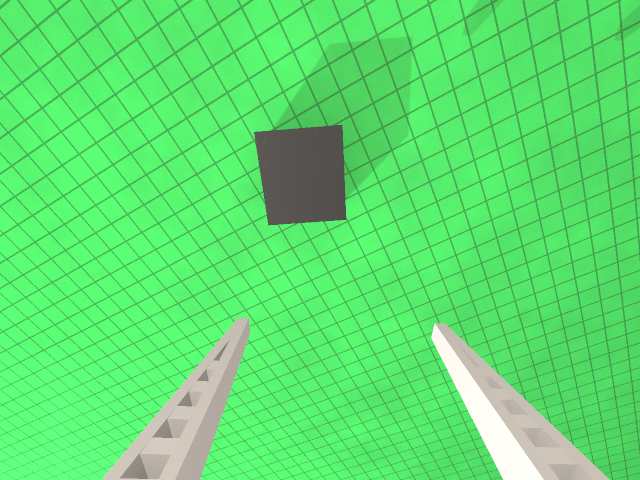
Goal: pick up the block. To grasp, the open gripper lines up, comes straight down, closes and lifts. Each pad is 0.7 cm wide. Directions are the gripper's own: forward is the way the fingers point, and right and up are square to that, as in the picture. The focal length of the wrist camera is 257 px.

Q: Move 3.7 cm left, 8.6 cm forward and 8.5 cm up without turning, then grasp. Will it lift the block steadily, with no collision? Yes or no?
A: No

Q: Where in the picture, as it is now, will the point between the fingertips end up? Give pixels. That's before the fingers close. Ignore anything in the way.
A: [277, 111]

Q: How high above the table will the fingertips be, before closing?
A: 2.3 cm
